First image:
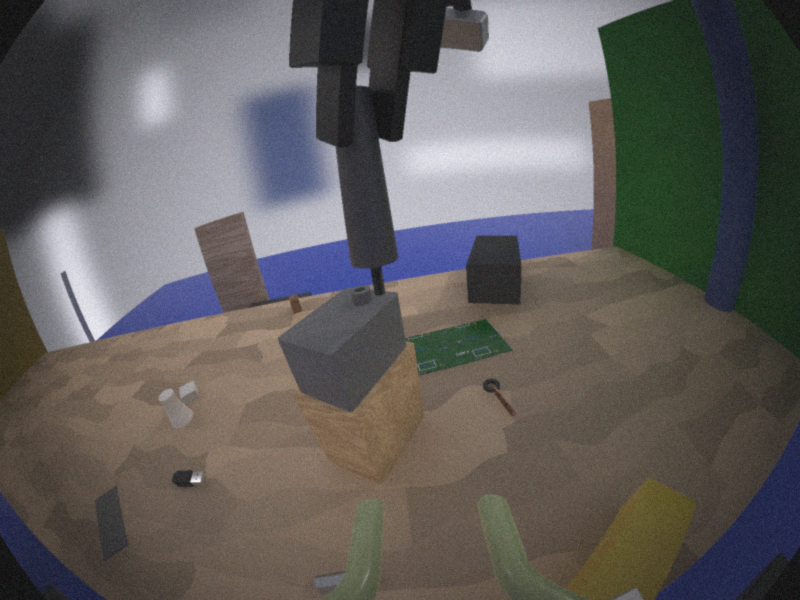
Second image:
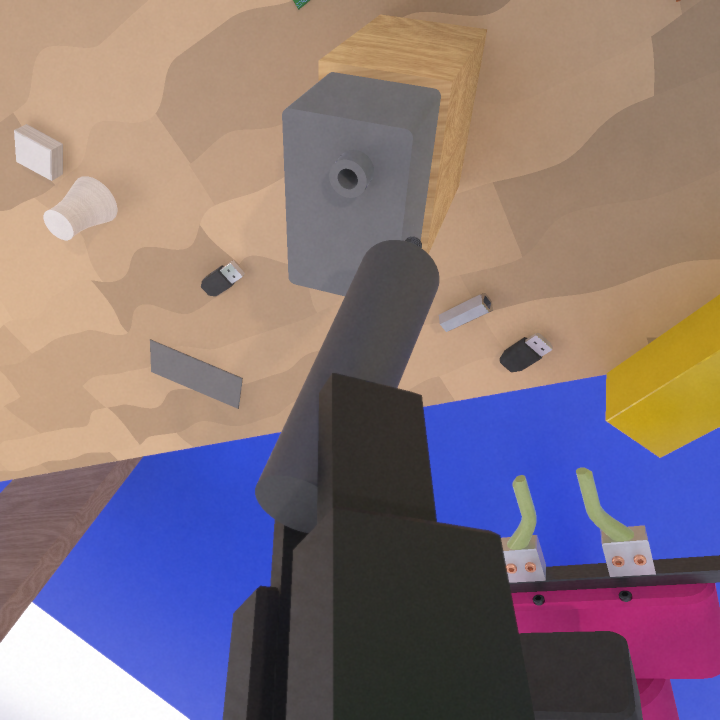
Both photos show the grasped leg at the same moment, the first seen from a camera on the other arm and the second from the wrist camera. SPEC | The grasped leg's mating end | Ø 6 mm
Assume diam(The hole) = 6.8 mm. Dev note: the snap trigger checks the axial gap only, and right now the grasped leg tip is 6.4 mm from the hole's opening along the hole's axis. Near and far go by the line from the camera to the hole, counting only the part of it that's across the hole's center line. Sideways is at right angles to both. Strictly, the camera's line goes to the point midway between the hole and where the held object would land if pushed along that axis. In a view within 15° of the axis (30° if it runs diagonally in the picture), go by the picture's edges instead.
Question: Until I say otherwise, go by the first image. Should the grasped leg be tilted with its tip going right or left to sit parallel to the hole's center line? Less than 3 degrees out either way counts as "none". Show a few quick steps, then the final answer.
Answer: Tip at (380, 293)
50 mm back along its center line: (364, 196)
If it were straight, that would be at (362, 196)
The difference has a component of 2.5 px right
At about 2.16 px/mm, that's 2.5 / 2.16 = 1.2 mm
Its rear end leans asin(1.2 / 50) = 1° that way, so its tip points left
Final answer: none
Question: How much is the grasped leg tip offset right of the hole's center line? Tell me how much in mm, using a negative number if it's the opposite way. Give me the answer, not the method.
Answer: 10.6
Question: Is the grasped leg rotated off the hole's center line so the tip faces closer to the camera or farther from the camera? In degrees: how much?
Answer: Farther, 1 degree
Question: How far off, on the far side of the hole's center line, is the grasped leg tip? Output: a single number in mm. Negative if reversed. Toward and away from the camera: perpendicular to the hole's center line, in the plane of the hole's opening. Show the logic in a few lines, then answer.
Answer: The first image: tip at (380, 293), hole at (359, 289)
The second image: tip at (413, 244), hole at (347, 179)
Let g be the gap along the axis, d the offset away from the first image's camera, and s the offset to the right in the first image
s ≈ 10.6 mm
In the first image it looks -4.3 mm out along the axis: 0.92 g + 0.38 d - 0.01 s = -4.3
In the second image it looks 28.4 mm across the axis (right is positive): -0.95 d + 0.32 s = 28.4
Solving: g = 6.3 mm, d = -26.3 mm
Final answer: -26.3
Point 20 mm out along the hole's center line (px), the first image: (353, 258)
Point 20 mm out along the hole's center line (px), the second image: (325, 207)
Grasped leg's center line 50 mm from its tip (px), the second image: (370, 342)
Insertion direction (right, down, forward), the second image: [0.31, -0.64, 0.71]
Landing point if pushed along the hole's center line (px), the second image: (418, 234)
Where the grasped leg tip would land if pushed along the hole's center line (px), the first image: (382, 304)
